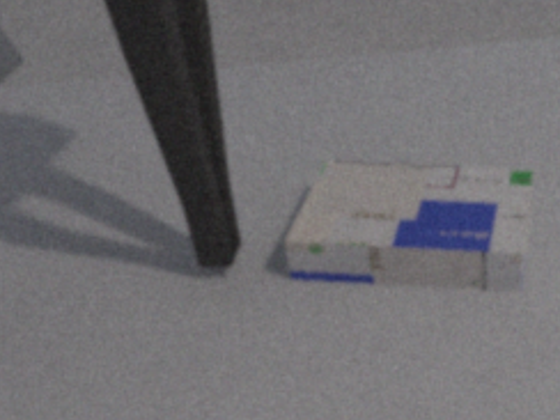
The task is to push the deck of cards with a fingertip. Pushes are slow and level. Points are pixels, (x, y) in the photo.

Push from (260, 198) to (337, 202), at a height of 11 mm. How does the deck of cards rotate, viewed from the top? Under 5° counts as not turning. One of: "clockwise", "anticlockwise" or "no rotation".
no rotation
